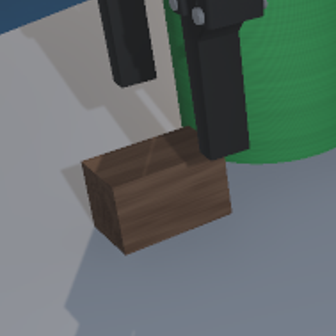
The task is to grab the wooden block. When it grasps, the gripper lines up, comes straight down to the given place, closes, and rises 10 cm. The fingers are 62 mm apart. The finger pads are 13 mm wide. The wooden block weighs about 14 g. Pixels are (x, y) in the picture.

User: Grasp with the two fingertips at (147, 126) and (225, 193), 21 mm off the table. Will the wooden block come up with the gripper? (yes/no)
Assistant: yes
